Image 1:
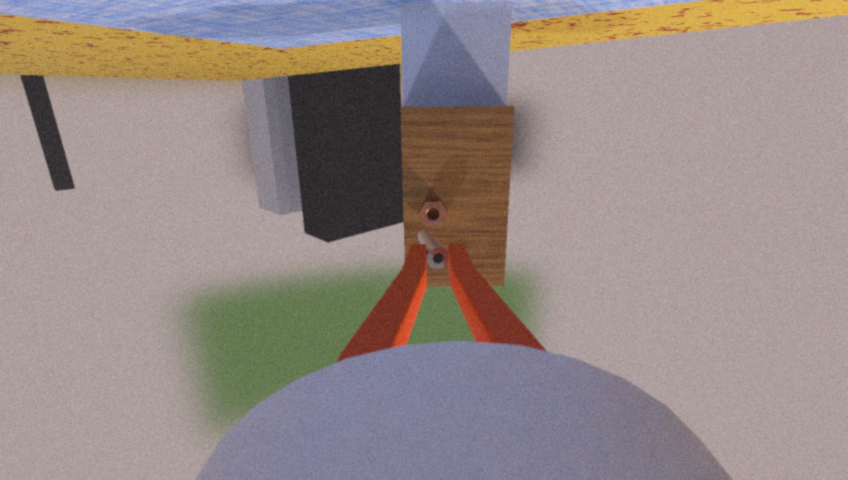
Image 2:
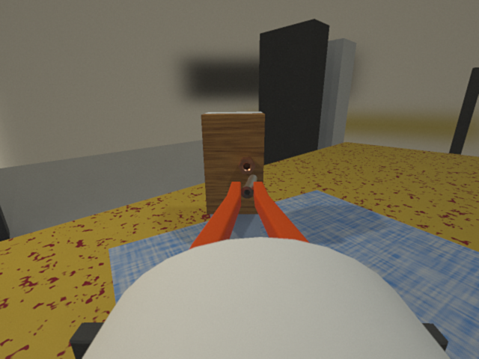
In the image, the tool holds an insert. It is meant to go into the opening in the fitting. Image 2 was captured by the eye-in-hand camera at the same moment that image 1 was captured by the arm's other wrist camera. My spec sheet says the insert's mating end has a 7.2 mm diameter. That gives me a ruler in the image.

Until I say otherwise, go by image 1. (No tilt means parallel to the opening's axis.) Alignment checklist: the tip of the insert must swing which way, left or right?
right
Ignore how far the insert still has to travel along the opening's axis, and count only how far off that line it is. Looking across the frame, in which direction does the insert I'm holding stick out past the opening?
To the left.
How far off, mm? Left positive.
4.5 mm
